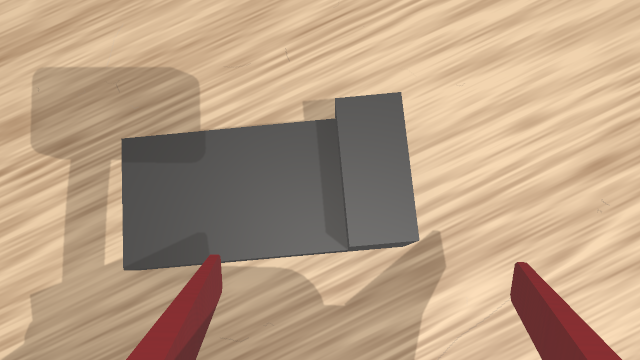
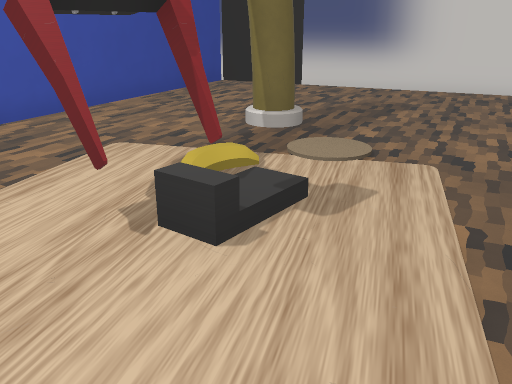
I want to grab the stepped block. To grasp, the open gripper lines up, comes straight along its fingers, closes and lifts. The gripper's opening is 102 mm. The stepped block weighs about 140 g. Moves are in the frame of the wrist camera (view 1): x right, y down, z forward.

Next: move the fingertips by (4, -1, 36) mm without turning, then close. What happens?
A finger hits the stepped block on the way in.

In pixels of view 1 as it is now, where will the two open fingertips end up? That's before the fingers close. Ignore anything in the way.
(248, 254) and (490, 260)
